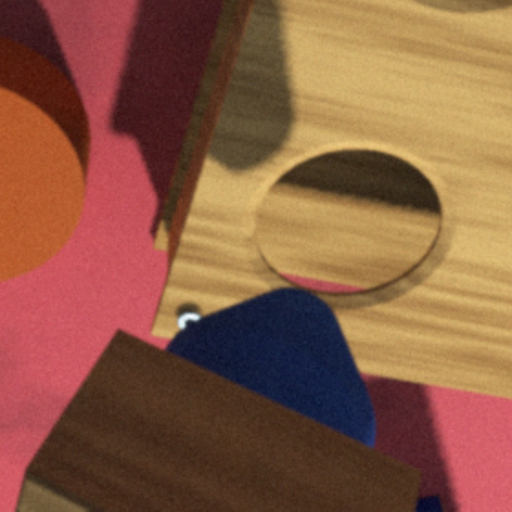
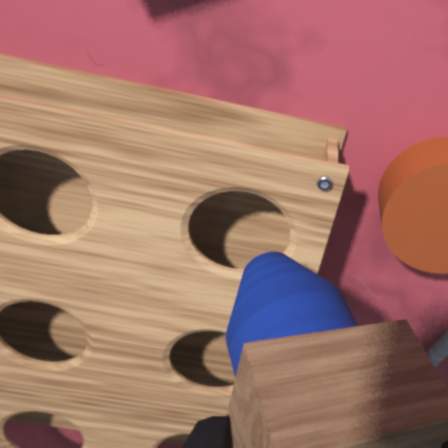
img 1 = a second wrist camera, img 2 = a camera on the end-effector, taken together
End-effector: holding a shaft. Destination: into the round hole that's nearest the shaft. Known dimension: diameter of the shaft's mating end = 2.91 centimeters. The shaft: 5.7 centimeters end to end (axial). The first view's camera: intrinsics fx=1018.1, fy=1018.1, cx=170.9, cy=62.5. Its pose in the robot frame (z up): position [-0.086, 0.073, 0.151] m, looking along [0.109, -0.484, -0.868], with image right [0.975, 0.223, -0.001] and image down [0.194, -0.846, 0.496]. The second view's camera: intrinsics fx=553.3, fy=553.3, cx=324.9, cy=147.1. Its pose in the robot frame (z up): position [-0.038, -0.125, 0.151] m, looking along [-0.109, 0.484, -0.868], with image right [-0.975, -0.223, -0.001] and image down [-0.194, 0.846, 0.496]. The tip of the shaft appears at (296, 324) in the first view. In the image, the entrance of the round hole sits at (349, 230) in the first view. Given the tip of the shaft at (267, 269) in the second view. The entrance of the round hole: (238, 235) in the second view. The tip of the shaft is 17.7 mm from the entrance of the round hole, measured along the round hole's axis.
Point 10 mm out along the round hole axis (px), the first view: (359, 273)
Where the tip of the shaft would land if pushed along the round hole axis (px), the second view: (272, 227)

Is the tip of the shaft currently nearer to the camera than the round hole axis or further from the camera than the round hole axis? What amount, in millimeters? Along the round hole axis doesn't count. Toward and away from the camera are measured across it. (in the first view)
0.7 mm further

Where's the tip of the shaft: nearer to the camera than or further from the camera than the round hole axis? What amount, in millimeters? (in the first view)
0.7 mm further
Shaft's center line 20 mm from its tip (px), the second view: (290, 331)
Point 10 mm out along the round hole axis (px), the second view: (233, 258)

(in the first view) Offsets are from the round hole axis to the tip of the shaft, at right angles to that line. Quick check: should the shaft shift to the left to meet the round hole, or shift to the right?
It should shift to the right.

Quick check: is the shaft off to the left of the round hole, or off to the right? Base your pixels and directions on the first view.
It's off to the left.
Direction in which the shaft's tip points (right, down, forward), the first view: [0.35, -0.38, 0.86]

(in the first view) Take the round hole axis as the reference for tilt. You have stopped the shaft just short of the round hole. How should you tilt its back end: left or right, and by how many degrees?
Right, 19°

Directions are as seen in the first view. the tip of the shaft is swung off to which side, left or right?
right
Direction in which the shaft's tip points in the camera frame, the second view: [-0.35, -0.55, 0.76]
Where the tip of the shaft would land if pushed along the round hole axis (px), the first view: (284, 244)

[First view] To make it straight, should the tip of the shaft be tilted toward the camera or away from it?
The tip should be tilted 10° toward the camera.

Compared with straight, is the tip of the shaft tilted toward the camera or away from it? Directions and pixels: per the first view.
The tip is tilted 10° away from the camera.
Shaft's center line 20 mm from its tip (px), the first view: (257, 418)
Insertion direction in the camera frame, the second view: [0.00, -0.50, 0.87]
